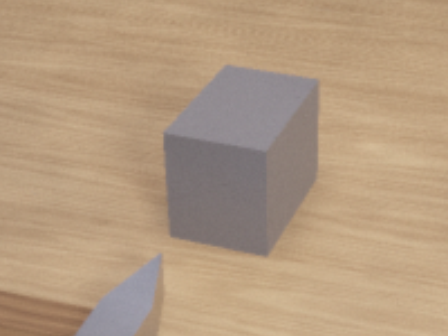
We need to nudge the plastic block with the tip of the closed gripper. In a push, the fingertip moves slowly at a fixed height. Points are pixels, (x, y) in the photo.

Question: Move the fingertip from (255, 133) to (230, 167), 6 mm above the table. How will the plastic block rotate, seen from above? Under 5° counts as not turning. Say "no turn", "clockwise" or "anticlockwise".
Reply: anticlockwise
